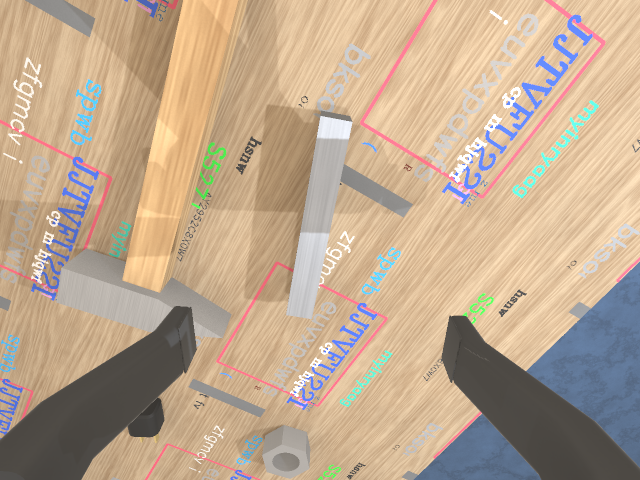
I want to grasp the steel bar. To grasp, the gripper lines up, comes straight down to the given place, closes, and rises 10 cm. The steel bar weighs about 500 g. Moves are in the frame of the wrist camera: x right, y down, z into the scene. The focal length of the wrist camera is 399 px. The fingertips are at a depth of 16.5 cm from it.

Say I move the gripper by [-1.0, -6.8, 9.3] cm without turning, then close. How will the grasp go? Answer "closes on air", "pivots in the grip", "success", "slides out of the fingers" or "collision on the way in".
success
